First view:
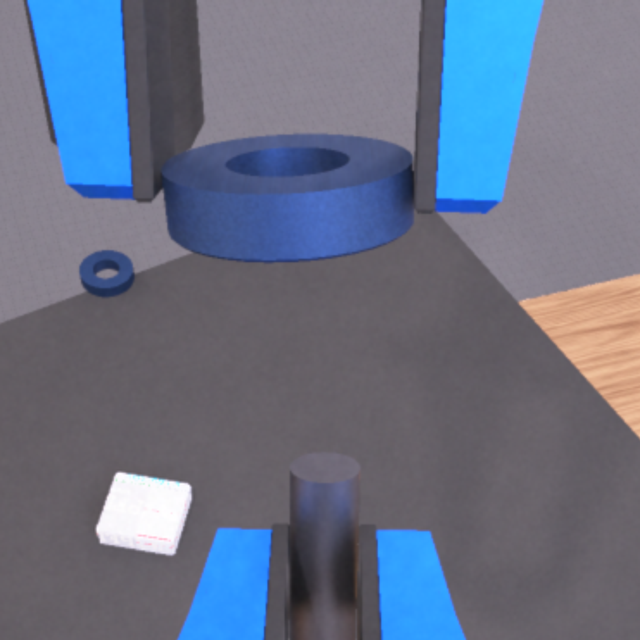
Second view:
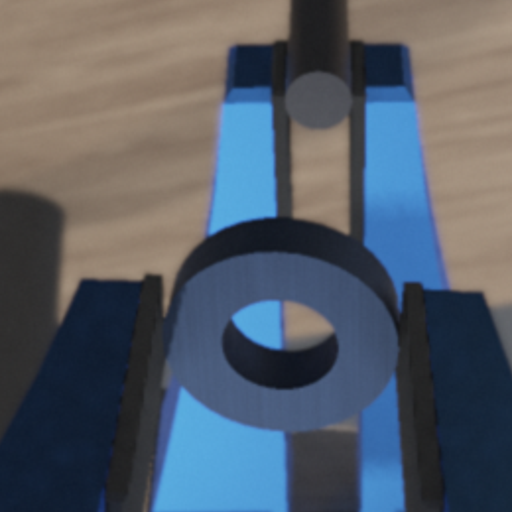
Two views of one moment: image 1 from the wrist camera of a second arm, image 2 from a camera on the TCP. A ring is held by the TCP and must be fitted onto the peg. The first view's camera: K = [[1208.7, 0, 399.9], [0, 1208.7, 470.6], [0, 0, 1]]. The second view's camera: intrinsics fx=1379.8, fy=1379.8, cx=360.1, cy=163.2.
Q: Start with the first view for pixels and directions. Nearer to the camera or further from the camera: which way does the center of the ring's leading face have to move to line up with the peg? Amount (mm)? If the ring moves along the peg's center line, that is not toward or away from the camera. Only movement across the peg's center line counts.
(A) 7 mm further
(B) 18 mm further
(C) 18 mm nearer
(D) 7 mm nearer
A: A

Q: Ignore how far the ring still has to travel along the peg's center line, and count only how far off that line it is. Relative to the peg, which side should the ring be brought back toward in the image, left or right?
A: Right

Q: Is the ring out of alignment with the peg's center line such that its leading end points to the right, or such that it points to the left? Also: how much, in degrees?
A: Right, 4°

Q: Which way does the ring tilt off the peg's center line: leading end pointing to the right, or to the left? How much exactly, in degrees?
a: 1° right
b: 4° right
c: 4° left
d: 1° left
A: b

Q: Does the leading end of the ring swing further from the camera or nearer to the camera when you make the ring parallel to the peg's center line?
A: Nearer
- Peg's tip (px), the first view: [325, 467]
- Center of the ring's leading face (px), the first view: [292, 225]
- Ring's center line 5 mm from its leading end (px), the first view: [288, 166]
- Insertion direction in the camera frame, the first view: [-0.04, 0.90, 0.44]
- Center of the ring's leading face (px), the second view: [285, 306]
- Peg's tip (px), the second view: [318, 101]
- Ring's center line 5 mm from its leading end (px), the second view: [280, 343]
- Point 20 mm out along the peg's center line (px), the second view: [318, 209]
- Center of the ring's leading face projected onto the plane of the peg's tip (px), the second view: [290, 155]
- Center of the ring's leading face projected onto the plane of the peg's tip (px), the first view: [292, 497]
